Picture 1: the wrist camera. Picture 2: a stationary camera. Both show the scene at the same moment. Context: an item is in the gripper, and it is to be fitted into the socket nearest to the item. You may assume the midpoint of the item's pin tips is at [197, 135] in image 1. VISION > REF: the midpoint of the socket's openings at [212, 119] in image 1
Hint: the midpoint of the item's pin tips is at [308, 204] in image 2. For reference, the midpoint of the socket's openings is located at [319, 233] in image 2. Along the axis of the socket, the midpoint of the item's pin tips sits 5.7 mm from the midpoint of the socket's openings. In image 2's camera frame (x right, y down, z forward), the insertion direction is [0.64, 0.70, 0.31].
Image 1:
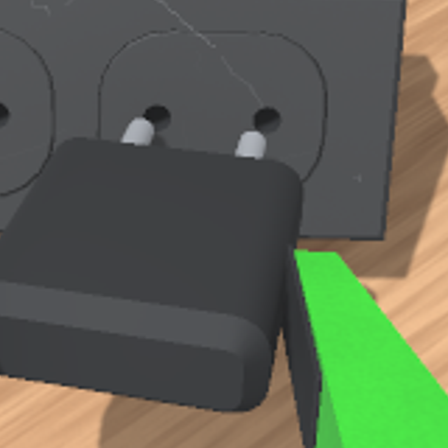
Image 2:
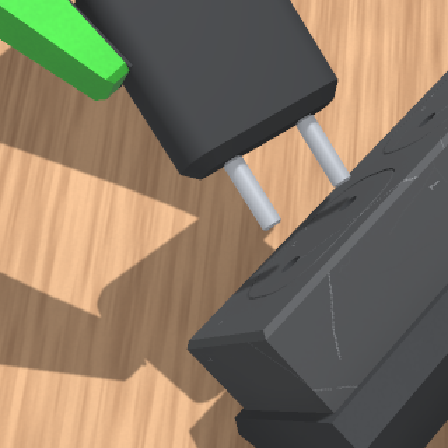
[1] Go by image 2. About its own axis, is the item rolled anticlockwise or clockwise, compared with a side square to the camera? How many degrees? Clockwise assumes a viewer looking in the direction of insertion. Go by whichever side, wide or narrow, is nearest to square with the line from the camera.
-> 25° anticlockwise
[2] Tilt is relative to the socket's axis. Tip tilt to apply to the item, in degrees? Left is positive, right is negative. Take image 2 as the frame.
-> -9°
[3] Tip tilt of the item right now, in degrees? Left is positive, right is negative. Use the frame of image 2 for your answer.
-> +9°
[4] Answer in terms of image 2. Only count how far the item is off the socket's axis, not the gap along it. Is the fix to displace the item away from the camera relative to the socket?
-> No
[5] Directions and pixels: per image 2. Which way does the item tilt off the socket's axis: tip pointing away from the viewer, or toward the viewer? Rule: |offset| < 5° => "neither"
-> Toward
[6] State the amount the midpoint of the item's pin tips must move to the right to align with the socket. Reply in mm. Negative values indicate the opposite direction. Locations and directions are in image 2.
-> -2
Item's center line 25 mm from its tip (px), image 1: [166, 210]
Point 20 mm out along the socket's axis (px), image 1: [219, 164]
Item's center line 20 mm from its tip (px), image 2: [257, 121]
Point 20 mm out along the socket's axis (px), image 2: [256, 160]
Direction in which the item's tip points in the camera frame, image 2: [0.53, 0.84, 0.13]
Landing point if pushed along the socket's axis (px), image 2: [326, 224]
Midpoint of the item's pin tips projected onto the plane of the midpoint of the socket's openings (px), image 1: [195, 123]
